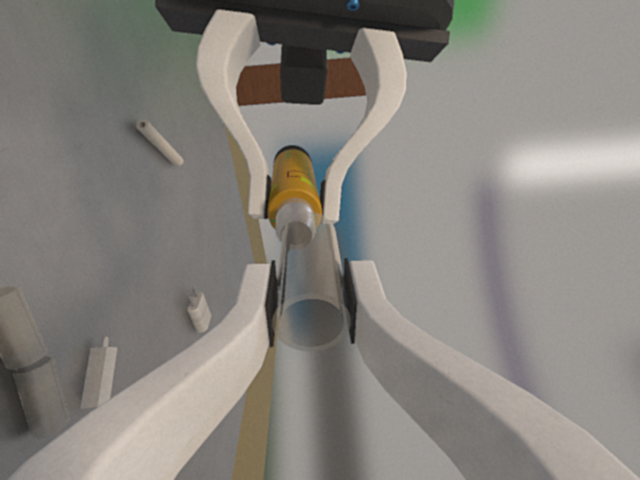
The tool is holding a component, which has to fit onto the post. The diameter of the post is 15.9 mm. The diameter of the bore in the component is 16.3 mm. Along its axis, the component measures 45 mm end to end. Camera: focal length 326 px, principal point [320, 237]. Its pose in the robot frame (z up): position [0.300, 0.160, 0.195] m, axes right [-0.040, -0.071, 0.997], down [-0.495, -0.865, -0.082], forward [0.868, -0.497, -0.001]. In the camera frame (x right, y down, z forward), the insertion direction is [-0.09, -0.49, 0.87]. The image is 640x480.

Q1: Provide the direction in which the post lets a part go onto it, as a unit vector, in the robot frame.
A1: [1.00, 0.00, -0.05]
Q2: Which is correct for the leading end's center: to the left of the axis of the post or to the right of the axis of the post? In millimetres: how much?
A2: right, 5 mm
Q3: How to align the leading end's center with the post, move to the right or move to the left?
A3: left
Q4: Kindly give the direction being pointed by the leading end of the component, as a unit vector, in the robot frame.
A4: [1.00, 0.00, -0.01]
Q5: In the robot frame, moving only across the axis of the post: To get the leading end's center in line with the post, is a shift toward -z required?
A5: yes
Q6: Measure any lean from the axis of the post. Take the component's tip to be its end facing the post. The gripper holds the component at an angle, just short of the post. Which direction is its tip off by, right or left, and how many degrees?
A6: Right, 2 degrees
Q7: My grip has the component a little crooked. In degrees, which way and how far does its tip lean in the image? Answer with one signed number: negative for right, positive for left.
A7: -2°
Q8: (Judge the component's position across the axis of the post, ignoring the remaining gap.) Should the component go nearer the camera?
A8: No
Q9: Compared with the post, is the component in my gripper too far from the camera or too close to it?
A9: It's too close to the camera.
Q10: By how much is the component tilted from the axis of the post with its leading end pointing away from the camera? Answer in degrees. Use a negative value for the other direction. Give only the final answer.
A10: 0
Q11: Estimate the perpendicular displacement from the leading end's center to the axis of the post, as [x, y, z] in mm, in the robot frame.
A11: [-0.2, -0.8, -5.0]
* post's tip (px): [296, 235]
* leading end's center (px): [309, 235]
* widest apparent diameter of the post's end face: 33 px
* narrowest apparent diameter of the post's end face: 28 px
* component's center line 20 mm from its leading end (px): [310, 266]
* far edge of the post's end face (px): [297, 249]
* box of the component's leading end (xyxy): [282, 212, 335, 257]
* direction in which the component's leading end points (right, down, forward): [-0.04, -0.49, 0.87]
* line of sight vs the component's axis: 29°
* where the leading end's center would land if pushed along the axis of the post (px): [308, 232]
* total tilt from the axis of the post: 2°
